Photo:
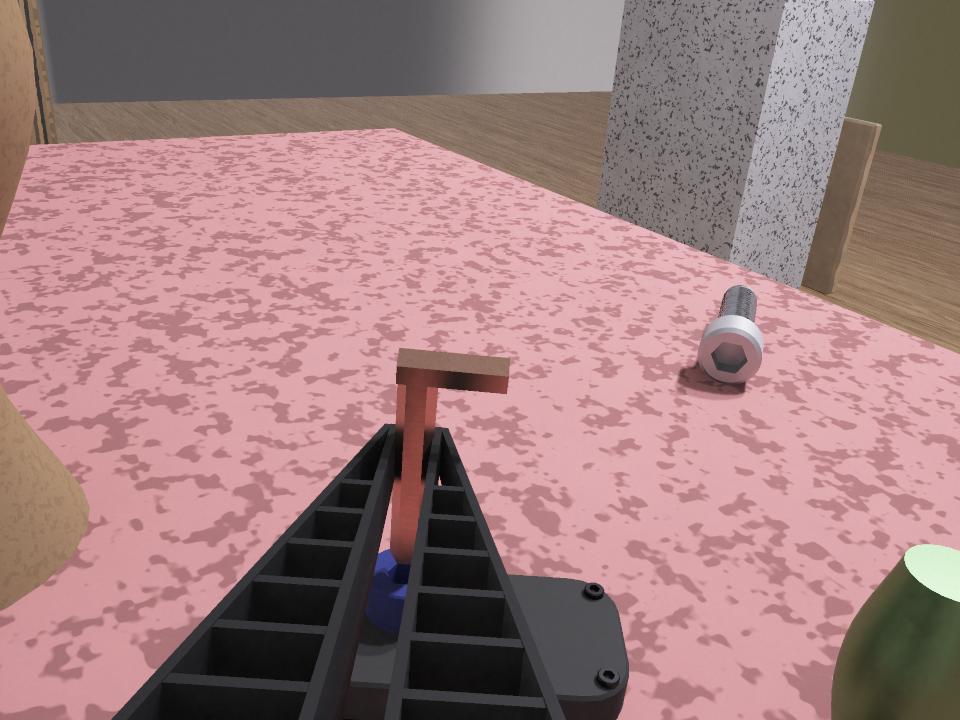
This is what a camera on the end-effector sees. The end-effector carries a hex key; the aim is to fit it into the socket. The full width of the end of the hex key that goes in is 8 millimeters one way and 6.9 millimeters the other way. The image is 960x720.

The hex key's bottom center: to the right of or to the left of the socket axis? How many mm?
Right, 0.3 mm
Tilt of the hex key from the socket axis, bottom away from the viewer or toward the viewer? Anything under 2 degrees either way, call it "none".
Away
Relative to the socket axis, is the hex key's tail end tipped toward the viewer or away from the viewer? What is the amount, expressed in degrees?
Toward, 5 degrees
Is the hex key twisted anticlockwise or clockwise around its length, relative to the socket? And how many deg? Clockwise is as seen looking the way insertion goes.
Clockwise, 1 degree
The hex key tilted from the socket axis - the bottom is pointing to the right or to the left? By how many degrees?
Left, 1 degree
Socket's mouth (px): (405, 570)
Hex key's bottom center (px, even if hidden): (407, 554)
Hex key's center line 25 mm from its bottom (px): (412, 466)
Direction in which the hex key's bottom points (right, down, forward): [-0.09, 0.85, 0.51]
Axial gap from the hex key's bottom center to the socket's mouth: 5.0 mm
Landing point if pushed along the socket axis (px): (406, 572)
